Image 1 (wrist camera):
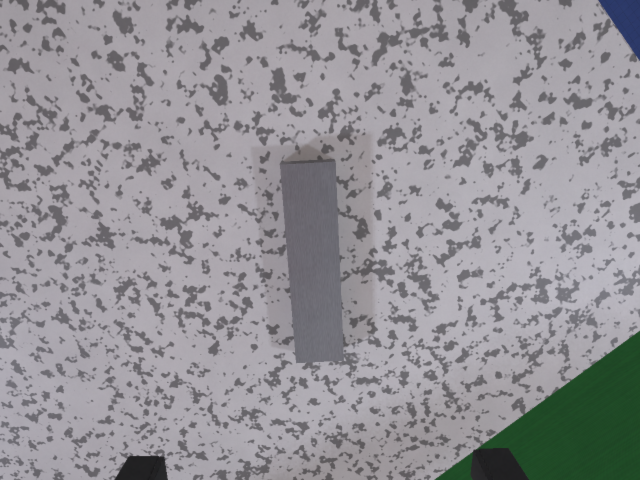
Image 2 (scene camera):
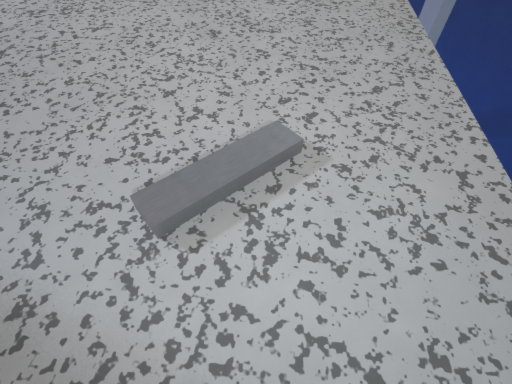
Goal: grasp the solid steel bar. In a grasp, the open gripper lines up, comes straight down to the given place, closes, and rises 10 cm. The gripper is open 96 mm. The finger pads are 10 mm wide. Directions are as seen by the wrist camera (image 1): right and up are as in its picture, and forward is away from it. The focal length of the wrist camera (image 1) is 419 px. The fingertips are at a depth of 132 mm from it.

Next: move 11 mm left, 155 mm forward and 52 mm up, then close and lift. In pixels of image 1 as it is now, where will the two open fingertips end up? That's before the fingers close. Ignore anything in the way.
(233, 268) and (373, 266)

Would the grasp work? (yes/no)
yes
